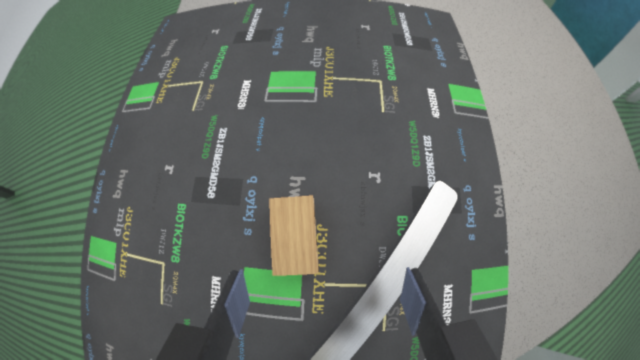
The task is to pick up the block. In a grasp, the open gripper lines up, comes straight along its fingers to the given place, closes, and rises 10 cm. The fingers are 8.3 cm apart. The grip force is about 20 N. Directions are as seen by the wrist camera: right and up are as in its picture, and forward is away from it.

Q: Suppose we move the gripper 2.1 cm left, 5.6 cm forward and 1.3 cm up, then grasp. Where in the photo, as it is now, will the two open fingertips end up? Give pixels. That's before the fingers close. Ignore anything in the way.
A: (238, 238) and (351, 239)

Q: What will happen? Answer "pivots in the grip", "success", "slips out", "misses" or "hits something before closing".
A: success

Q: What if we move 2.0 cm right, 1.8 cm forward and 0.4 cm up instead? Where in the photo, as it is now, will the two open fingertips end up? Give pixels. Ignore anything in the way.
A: (287, 270) and (425, 264)

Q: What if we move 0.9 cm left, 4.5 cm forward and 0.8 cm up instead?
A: (250, 249) and (370, 249)

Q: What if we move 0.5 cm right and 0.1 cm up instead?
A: (255, 285) and (411, 281)

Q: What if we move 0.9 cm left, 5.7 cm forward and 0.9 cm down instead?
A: (256, 266) and (367, 266)

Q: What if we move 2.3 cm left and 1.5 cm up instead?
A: (205, 256) and (361, 259)

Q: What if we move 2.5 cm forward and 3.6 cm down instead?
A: (261, 319) and (386, 318)

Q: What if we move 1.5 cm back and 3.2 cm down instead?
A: (245, 349) and (404, 347)
